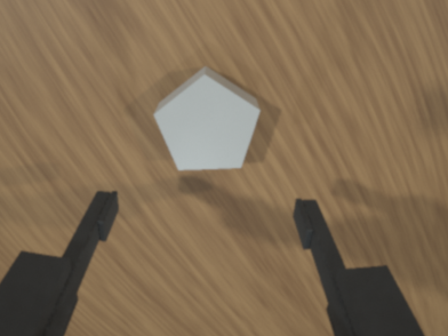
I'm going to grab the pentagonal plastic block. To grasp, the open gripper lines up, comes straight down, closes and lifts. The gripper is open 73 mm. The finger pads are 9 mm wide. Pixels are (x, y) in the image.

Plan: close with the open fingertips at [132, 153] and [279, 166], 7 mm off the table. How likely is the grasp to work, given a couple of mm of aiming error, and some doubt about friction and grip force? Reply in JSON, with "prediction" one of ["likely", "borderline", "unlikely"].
{"prediction": "borderline"}
